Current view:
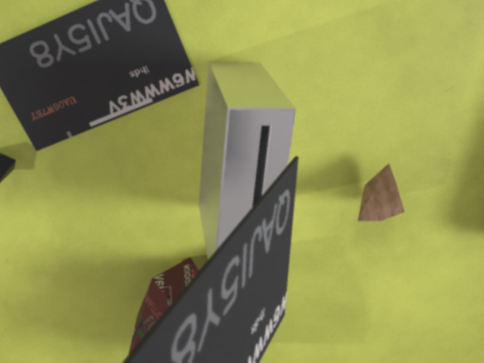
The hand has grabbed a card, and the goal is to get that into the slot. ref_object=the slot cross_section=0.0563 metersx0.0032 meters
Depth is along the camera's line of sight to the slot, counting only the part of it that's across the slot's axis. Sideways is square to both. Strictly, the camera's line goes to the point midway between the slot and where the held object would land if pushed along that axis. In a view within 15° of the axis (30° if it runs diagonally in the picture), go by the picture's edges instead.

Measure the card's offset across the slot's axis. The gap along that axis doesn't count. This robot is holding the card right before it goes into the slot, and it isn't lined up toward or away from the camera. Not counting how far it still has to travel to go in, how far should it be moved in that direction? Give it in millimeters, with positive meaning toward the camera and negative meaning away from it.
-8.8 mm
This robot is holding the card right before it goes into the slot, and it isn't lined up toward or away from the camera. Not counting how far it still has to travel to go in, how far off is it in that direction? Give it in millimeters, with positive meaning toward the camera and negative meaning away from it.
+8.8 mm
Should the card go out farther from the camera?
Yes
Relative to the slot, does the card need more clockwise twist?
Yes.
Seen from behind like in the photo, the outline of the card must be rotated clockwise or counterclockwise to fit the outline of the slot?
clockwise
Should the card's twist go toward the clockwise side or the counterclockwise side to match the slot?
clockwise
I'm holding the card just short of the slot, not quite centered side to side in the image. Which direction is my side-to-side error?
Rightward.
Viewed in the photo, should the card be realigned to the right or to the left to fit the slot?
Left
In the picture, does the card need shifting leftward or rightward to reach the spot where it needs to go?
It needs shifting leftward.
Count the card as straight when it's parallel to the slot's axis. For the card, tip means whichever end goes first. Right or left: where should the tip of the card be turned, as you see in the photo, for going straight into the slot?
left
